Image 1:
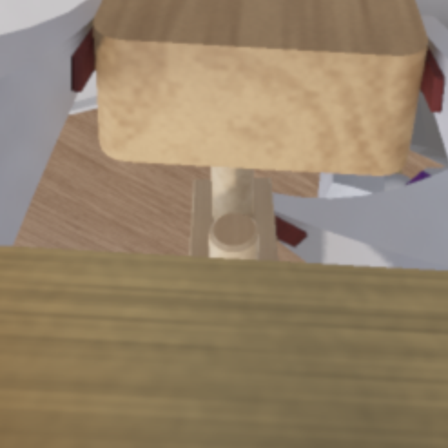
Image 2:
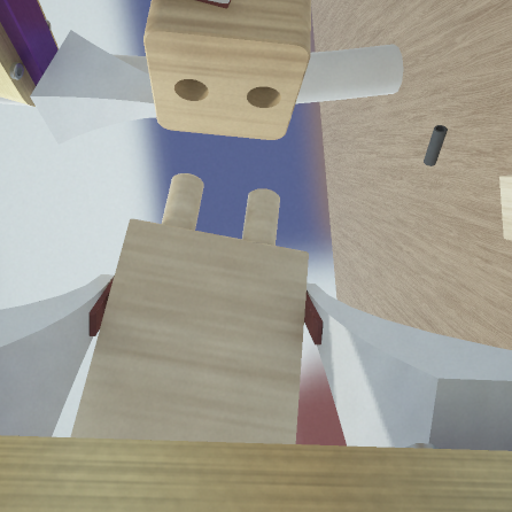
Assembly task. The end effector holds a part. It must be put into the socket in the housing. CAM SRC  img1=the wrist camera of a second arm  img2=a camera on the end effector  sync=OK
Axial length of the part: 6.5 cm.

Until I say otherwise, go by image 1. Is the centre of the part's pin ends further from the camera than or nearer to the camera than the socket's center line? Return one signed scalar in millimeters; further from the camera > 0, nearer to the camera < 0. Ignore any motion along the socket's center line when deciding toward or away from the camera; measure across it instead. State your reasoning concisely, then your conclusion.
Image 1: tip at [233, 184], socket at [260, 71]
Image 2: tip at [226, 187], socket at [227, 94]
Let g be the gap along the axis, d the offset away from image 1's camera, and s the offset to the right in image 1
s ≈ -3.2 mm
In image 1 it looks 18.1 mm out along the axis: 0.8 g - 0.61 d - 0.01 s = 18.1
In image 2 it looks 2.0 mm across the axis (right is positive): 1.0 d = 2.0
Solving: g = 24.1 mm, d = 2.0 mm
Answer: 2.0
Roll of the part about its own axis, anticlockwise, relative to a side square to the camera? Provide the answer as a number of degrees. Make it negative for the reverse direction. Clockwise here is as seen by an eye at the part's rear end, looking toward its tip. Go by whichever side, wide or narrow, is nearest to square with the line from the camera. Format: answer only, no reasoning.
-1
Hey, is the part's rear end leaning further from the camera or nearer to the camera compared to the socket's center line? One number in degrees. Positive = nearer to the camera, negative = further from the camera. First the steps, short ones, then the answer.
Tip at [233, 184]
10 mm back along its center line: [233, 233]
If it were straight, that would be at [231, 229]
The difference has a component of 3.4 px nearer to the camera
At about 5.03 px/mm, that's 3.4 / 5.03 = 0.7 mm
Its rear end leans asin(0.7 / 10) = 4° that way, so its tip points further from the camera
Answer: 4
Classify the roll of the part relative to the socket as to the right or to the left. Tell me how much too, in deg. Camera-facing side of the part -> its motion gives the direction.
5° right
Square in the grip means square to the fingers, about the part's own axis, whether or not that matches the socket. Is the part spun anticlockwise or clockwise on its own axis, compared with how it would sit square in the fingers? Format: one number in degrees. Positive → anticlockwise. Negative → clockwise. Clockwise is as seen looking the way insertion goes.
-5
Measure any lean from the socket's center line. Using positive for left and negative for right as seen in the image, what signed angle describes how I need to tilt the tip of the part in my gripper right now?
-2°
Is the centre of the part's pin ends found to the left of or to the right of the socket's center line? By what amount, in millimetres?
3.2 mm left
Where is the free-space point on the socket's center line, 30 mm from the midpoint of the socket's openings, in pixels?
[251, 222]
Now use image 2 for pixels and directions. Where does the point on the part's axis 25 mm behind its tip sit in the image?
[208, 292]
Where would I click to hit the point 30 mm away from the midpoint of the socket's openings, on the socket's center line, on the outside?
[216, 203]
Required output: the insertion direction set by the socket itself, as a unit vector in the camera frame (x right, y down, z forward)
[0.08, -0.91, 0.40]
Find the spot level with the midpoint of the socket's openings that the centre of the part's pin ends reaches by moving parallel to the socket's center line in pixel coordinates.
[234, 102]
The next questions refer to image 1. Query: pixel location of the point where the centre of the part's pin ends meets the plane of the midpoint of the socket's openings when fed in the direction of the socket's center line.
[239, 62]
